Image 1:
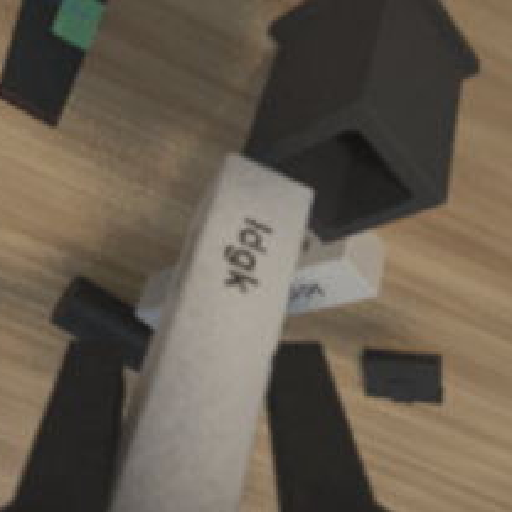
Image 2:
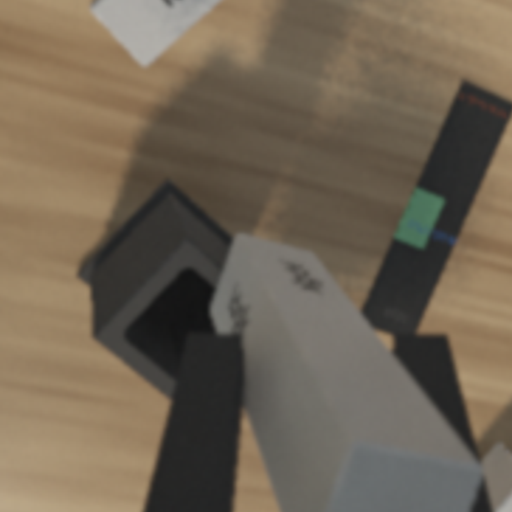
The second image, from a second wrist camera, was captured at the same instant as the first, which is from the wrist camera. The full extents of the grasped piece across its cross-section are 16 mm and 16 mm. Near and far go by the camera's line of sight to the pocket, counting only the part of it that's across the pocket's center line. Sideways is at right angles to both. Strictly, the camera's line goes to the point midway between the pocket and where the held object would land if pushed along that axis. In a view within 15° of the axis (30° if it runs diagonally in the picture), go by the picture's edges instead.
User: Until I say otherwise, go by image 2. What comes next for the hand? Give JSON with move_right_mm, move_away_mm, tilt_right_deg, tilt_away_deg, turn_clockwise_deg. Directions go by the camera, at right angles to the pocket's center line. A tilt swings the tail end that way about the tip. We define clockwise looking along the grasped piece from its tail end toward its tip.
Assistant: {"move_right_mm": -15.7, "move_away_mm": 1.9, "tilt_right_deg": 1, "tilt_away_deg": 0, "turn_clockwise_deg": 26}

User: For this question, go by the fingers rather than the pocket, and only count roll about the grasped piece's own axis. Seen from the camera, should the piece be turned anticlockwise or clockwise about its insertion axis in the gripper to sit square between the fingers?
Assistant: Anticlockwise

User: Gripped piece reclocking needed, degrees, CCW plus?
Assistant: +20°
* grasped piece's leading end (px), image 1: x=254, y=197
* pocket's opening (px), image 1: x=340, y=182
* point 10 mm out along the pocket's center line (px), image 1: x=330, y=229
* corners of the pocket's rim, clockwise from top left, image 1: x=266, y=166, x=355, y=125, x=416, y=199, x=328, y=230
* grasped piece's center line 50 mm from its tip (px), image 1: x=176, y=460
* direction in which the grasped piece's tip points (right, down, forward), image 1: [0.26, -0.81, 0.52]
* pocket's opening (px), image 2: x=188, y=328
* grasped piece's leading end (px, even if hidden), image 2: x=262, y=282
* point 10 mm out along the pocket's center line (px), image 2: x=195, y=351
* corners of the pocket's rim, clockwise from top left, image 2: x=187, y=263, x=255, y=321, x=189, y=392, x=119, y=335
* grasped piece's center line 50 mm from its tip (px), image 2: x=337, y=418
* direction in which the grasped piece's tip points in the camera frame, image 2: [-0.25, -0.13, 0.96]
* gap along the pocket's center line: 0.3 mm
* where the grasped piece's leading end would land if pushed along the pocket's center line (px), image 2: x=262, y=281
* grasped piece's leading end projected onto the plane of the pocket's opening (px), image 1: x=255, y=196

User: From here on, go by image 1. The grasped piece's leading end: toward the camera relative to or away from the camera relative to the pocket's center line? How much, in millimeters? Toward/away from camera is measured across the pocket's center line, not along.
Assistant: away, 8.4 mm

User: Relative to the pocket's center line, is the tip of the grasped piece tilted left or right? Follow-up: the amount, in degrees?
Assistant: left, 1 deg
